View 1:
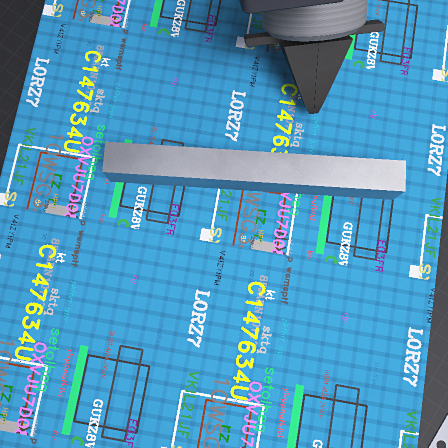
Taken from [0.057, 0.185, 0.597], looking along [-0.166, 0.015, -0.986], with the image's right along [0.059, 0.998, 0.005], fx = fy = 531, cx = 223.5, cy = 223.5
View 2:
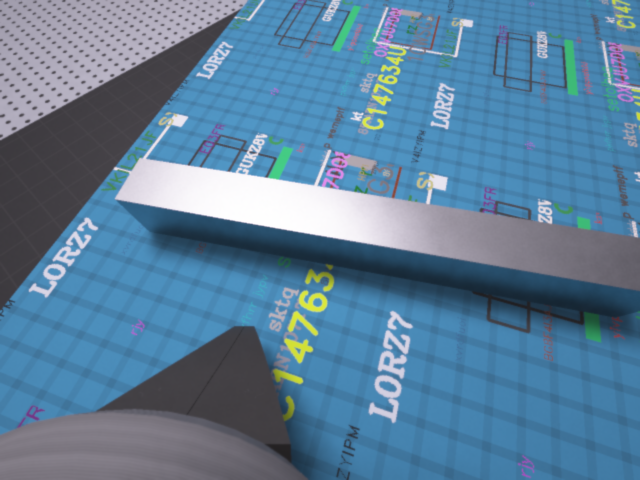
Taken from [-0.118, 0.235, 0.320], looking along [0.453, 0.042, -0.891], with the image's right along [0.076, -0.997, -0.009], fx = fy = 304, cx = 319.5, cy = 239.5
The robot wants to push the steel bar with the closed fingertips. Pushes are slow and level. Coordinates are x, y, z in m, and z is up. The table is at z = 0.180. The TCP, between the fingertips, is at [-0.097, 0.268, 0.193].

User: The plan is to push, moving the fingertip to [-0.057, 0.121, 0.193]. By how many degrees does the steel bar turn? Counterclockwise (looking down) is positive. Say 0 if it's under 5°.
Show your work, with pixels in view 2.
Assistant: The push goes from [245, 330] to [586, 264].
In view 2, it goes mostly right.
The center of mass is at [372, 236].
The push's line passes below the center of mass.
Pushing right, below the center of mass, turns it counterclockwise.
Answer: 7

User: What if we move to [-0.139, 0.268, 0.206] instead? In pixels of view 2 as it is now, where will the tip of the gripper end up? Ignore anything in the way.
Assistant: [210, 463]

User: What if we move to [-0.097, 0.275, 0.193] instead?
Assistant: [226, 329]
